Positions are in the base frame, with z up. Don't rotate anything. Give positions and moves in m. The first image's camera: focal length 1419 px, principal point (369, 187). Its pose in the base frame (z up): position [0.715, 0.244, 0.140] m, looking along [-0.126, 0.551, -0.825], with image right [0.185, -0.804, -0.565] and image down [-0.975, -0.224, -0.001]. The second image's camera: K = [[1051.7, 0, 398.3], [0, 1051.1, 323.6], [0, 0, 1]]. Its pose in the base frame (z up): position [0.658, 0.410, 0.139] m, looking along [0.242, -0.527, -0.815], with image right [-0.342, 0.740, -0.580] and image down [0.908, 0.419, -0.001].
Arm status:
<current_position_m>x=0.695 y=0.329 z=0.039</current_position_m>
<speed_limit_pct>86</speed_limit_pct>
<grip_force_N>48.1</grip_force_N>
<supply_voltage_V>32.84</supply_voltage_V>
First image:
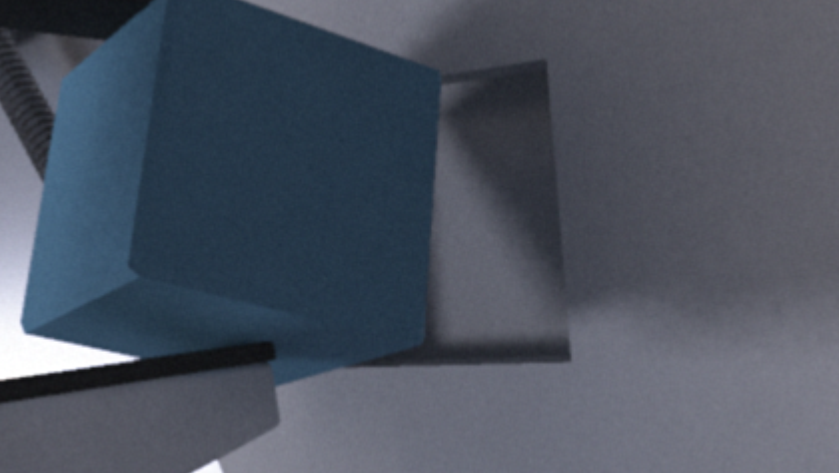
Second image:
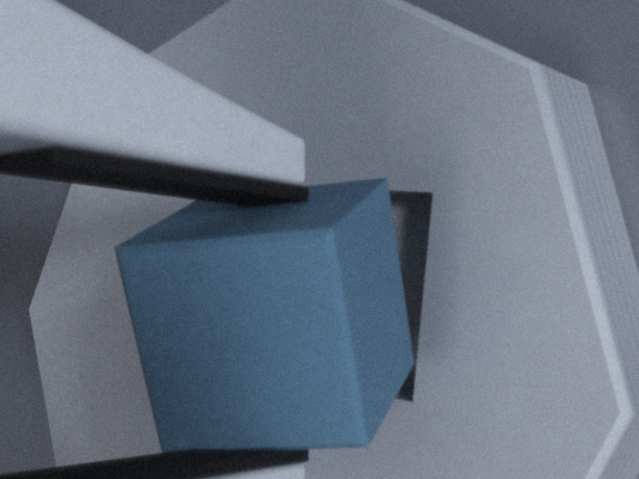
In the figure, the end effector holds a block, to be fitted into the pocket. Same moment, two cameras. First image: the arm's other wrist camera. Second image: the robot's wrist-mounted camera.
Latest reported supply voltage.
32.84 V
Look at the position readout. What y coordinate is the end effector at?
0.329 m
